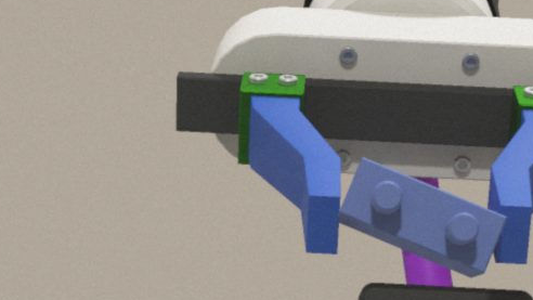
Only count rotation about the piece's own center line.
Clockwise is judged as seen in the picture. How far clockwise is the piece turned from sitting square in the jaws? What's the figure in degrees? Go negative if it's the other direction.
20
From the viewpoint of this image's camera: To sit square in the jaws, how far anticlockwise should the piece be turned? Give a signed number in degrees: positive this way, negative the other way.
20
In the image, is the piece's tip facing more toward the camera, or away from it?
Toward
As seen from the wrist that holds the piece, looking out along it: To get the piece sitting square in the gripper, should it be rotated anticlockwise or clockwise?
Clockwise
